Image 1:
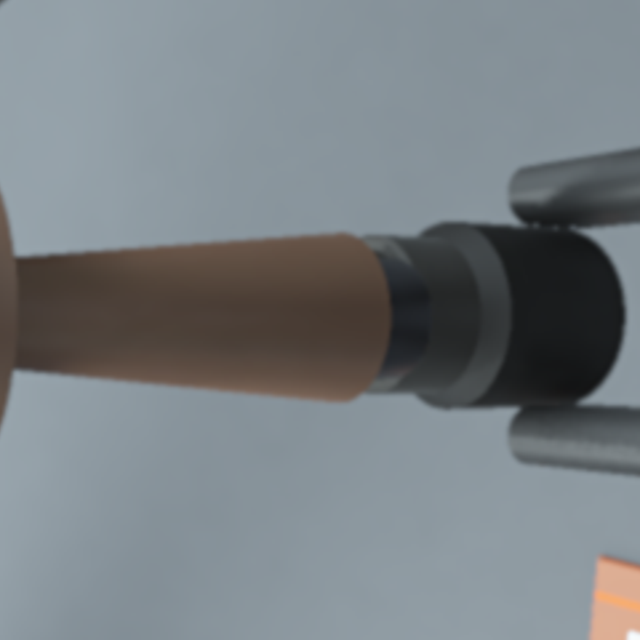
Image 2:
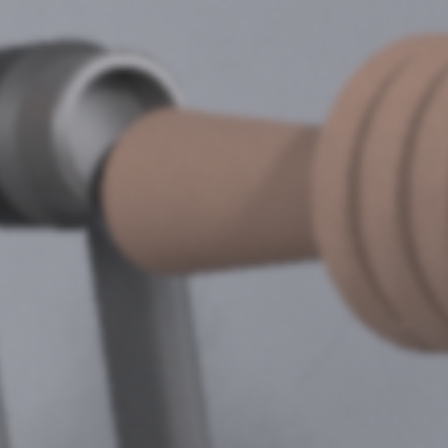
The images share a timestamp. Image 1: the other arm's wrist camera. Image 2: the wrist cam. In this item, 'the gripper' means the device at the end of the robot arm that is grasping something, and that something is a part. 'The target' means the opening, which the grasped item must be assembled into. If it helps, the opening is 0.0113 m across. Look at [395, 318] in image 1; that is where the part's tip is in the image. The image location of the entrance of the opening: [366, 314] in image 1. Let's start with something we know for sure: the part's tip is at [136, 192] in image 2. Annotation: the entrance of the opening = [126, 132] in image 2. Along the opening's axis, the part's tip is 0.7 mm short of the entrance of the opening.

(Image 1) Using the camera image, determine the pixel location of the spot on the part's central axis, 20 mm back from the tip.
[180, 315]

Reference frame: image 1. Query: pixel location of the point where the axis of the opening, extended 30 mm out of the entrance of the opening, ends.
[39, 309]

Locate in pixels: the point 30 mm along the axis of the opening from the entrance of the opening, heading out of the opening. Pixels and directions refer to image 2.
[359, 121]

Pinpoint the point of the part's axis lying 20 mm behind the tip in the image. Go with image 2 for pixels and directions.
[284, 193]

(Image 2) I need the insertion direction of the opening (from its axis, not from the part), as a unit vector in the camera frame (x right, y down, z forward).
[-0.50, -0.01, 0.87]

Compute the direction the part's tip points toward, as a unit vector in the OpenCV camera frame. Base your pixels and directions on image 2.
[-0.50, -0.01, 0.87]

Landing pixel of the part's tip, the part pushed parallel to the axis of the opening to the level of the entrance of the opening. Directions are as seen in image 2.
[132, 192]

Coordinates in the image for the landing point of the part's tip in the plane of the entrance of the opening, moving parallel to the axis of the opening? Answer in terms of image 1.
[402, 318]

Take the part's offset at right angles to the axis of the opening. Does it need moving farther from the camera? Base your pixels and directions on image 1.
Yes.
